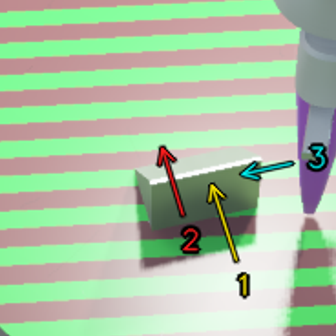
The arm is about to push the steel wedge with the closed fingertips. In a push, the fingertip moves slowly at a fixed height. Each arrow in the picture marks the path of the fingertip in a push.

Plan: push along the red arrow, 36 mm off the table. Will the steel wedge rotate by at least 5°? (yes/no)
yes
